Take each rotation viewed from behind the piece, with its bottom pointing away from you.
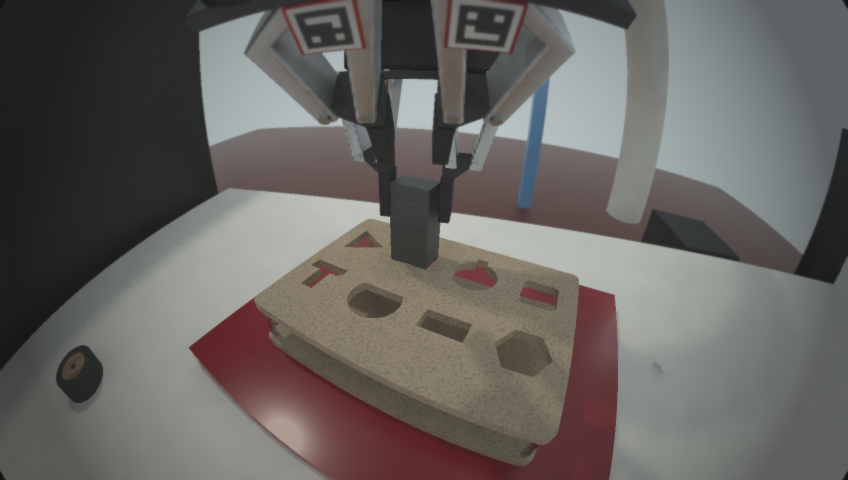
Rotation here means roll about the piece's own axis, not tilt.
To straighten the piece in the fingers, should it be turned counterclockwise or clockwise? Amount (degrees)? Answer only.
16.2° counterclockwise
